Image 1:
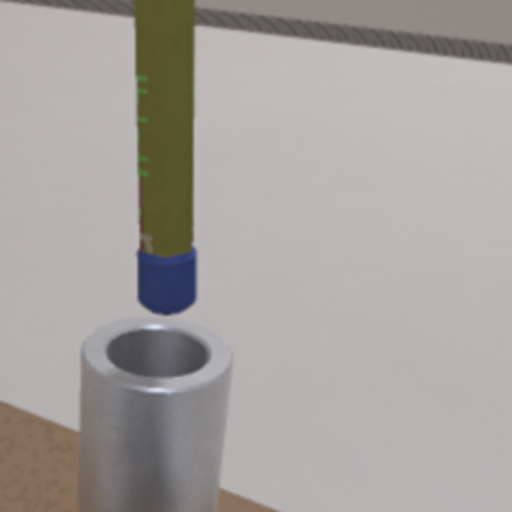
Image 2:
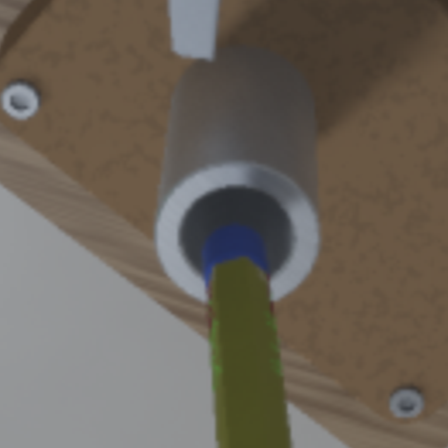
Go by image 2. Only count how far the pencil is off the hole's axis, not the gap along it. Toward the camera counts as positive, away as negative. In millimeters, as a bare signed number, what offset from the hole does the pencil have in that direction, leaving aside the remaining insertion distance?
3.0
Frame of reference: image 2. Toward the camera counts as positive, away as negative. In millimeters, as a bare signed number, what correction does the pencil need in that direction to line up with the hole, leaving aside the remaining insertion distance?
-3.0
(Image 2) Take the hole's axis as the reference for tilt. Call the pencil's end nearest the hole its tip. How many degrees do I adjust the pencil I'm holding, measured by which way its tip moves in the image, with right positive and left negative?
4°
